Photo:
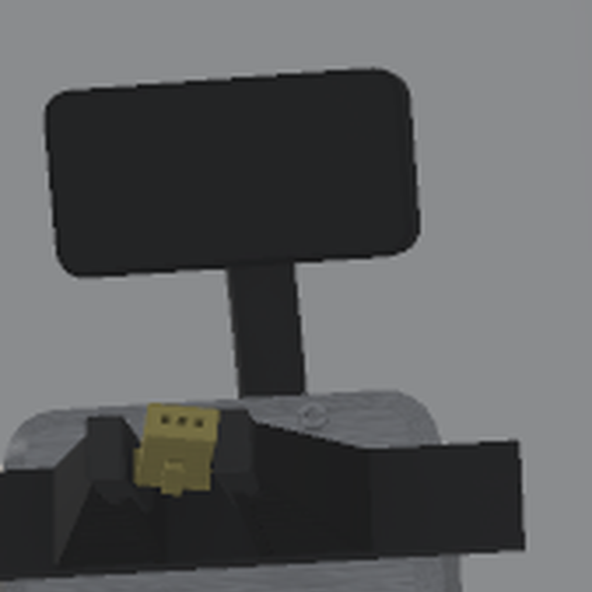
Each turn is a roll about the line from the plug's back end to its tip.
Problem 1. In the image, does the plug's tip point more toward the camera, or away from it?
Toward

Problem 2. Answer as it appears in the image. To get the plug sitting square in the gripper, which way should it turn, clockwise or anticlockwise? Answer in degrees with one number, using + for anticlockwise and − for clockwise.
5.5

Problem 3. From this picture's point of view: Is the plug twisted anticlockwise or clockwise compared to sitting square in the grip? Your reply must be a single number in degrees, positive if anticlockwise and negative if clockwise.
-5.5
